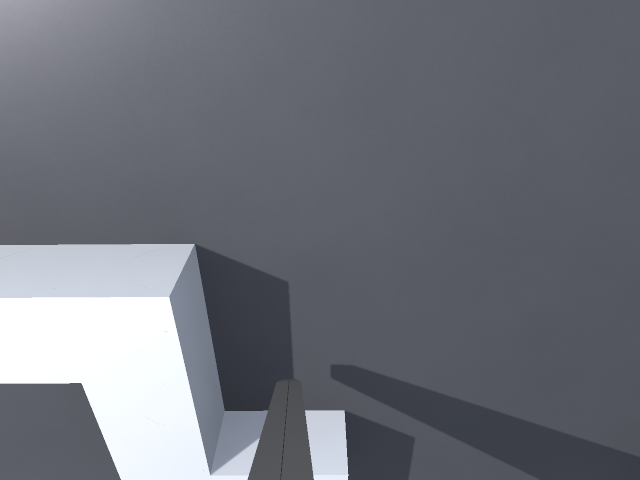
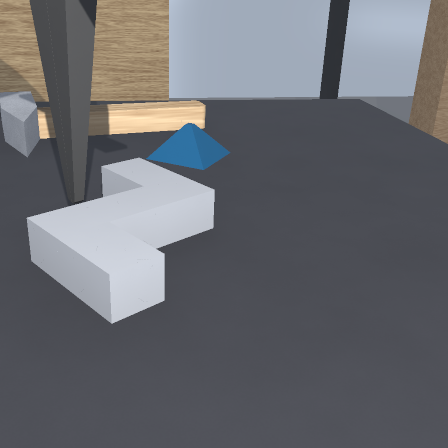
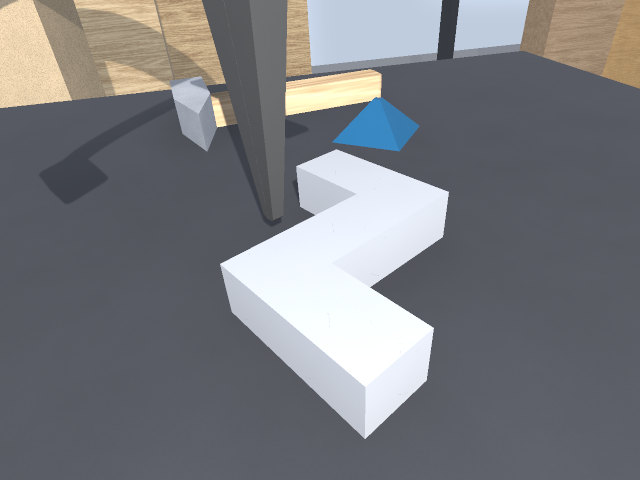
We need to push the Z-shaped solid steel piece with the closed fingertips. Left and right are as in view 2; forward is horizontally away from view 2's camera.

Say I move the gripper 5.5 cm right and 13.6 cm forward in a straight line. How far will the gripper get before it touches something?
About 2.8 cm
